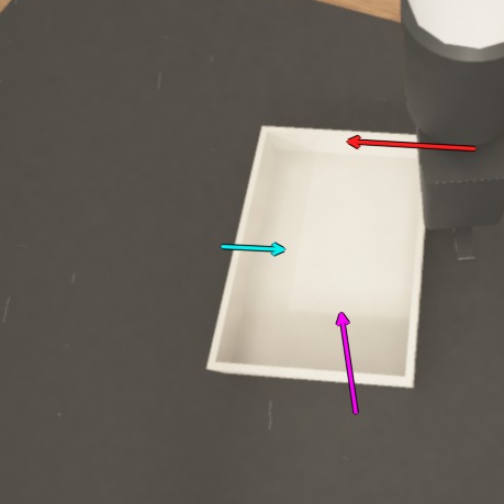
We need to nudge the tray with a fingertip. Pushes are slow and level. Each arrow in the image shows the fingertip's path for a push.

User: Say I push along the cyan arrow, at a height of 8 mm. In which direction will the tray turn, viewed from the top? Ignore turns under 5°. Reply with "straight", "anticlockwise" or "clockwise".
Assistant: straight
